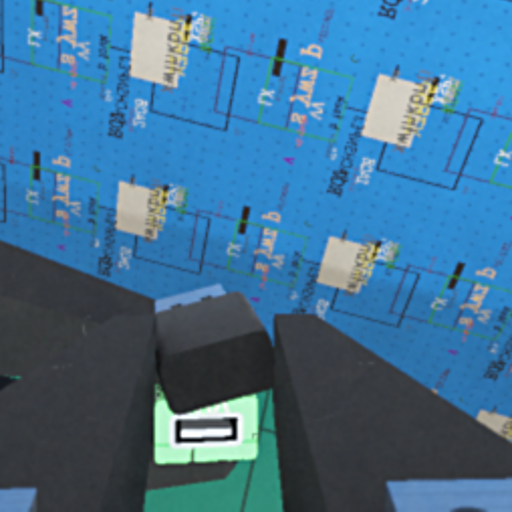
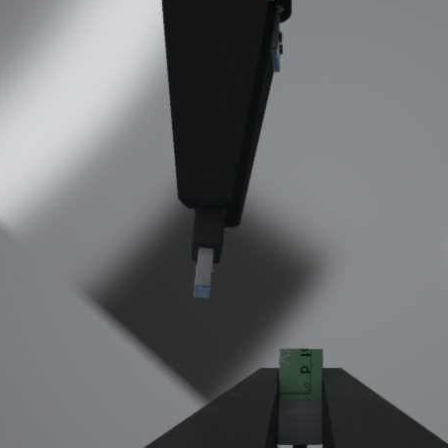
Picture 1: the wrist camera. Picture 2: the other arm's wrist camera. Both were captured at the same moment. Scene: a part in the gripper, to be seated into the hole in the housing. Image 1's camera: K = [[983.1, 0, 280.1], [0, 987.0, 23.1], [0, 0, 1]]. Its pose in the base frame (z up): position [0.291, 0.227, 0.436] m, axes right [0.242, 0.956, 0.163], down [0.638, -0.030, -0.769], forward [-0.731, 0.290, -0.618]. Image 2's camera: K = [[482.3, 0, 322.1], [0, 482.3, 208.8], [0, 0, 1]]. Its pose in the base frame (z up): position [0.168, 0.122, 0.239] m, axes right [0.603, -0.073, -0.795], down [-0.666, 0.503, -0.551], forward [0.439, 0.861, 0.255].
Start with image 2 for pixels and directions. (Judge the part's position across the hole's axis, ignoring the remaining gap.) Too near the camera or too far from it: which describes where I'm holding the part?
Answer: Too near the camera.
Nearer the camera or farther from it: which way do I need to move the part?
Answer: Farther from it.
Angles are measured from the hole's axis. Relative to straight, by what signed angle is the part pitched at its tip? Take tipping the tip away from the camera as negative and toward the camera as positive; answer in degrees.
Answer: +6°
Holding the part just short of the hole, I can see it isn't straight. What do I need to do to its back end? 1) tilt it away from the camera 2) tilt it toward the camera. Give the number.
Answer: 2
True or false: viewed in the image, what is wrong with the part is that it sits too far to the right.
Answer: False
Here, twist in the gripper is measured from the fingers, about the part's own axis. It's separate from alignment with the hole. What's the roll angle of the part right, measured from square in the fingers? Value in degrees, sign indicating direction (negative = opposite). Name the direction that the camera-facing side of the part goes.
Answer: 12
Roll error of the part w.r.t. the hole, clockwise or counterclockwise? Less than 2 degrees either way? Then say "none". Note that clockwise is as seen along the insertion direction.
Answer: counterclockwise
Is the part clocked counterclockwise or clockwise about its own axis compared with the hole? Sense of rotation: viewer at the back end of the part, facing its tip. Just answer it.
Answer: counterclockwise
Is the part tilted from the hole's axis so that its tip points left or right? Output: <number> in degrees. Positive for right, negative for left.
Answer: -1
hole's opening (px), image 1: [206, 430]
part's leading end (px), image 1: [189, 304]
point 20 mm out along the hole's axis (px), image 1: [211, 482]
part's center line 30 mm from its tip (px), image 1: [218, 370]
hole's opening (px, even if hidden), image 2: [301, 351]
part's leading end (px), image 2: [201, 292]
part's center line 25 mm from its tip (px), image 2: [210, 216]
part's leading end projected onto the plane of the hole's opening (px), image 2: [196, 349]
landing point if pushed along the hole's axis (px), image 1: [187, 276]
